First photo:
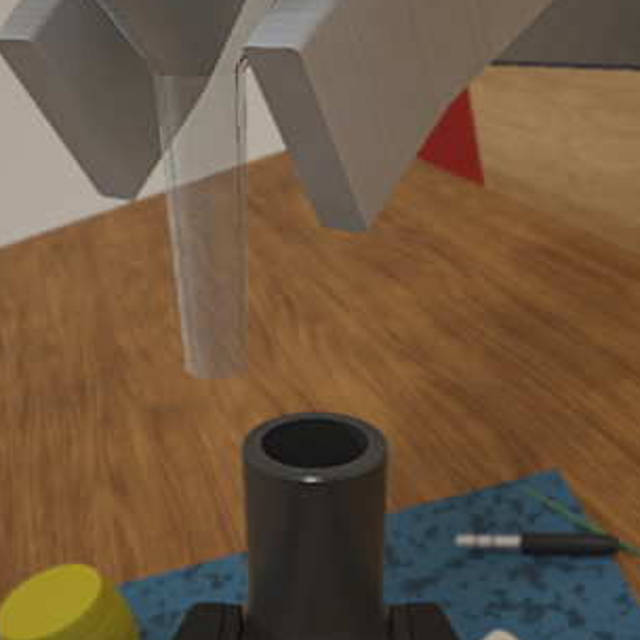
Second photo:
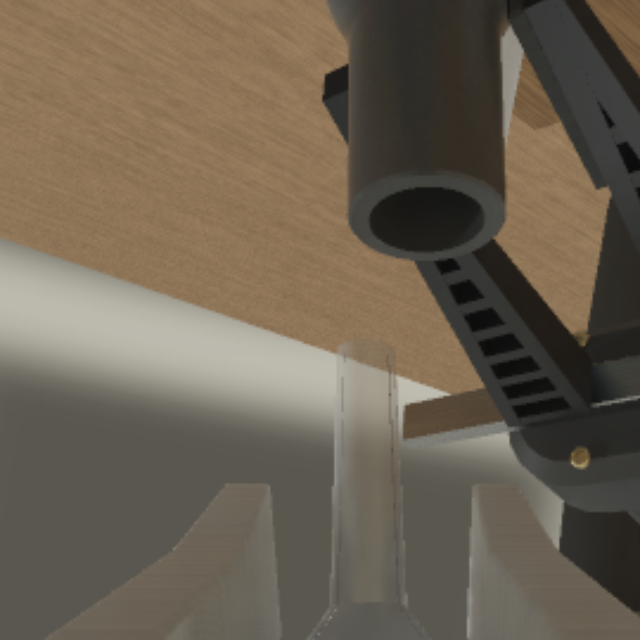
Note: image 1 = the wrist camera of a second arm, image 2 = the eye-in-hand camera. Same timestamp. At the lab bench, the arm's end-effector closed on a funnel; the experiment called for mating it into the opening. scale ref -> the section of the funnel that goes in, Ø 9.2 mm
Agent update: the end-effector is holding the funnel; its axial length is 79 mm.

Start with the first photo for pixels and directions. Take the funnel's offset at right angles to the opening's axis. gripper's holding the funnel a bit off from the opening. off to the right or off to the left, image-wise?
to the left

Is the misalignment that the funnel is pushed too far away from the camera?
No

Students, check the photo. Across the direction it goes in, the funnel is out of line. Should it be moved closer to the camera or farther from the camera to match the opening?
Farther
